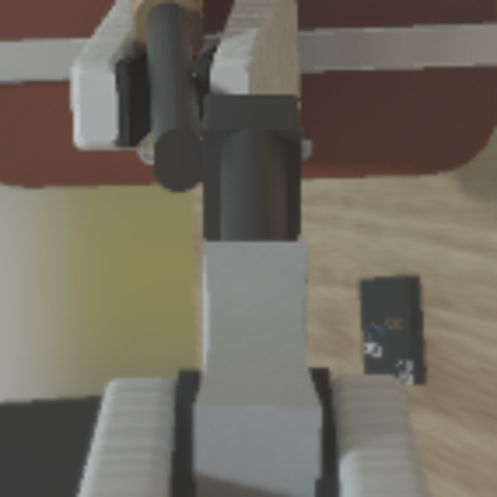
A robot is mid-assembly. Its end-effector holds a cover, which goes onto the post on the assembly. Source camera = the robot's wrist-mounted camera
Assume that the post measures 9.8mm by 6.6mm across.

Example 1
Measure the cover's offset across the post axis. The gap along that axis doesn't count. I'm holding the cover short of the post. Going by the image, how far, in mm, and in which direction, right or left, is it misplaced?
10 mm, right
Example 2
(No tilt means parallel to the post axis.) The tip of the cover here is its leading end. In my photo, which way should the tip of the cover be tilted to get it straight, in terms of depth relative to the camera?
Toward the camera
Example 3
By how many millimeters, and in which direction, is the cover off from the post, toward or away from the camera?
2 mm toward the camera
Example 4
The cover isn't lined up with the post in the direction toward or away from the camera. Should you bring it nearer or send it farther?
Farther
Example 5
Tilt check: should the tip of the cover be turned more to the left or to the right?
left
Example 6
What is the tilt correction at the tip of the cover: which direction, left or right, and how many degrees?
Left, 4°
